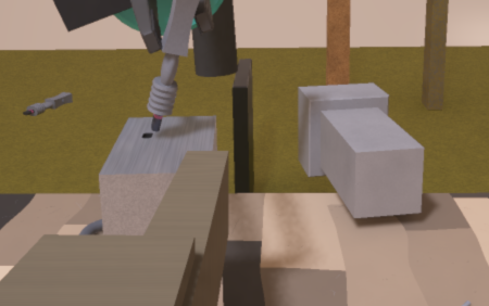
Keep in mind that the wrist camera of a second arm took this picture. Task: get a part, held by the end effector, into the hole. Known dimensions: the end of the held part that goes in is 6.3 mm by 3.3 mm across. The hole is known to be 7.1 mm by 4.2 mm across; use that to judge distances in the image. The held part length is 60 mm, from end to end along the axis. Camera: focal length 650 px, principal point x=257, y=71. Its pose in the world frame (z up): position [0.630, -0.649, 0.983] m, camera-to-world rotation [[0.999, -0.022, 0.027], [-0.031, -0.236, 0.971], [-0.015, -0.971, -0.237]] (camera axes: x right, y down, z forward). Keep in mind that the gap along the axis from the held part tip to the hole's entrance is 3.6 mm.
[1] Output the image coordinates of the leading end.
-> x=155, y=128

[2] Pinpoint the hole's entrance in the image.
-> x=147, y=135

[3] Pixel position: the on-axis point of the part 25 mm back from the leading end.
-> x=168, y=70

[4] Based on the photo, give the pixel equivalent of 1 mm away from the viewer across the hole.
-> 0.8

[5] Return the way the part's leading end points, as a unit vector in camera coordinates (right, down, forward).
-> [-0.26, 0.93, 0.28]

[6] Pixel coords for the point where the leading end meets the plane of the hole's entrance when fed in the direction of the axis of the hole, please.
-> x=155, y=137

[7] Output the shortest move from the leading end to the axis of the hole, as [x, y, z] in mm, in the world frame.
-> [-3.5, 2.1, 0.0]

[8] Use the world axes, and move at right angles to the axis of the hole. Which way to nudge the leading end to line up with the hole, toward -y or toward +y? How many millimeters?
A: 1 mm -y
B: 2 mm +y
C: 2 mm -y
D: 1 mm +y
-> B

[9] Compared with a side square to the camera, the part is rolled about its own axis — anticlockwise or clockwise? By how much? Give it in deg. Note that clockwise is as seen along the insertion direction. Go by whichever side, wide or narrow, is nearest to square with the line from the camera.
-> Unclear from this view: somewhere between 9° clockwise and 23° anticlockwise. I'd look again from closer, or from another side.

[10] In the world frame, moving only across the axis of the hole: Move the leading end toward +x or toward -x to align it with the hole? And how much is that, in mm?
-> 4 mm -x

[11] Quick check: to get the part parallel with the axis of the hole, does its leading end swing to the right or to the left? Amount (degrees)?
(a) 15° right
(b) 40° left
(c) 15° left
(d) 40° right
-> a

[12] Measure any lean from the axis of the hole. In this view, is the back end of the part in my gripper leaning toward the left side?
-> No

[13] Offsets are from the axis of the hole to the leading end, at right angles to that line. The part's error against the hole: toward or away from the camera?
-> Toward

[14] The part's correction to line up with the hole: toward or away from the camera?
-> Away

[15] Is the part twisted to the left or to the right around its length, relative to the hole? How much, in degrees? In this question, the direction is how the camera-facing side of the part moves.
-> Hard to tell from this view: somewhere between 10° left and 23° right. A closer look or another angle would help.

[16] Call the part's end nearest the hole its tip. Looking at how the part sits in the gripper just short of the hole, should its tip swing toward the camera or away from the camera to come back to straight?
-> Its tip should swing 6° toward the camera.

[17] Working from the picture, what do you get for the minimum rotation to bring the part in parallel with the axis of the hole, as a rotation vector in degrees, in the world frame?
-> [-3, -16, 0]

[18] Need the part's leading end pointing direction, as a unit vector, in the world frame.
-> [-0.27, 0.06, -0.96]

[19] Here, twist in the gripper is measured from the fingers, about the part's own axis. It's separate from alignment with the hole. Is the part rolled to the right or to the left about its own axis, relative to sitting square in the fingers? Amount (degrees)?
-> Unclear from this view: probably between 16° left and 16° right. I'd look again from closer, or from another side.

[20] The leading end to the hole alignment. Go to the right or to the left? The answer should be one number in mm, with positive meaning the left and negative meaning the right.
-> 3

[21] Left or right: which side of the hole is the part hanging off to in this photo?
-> right
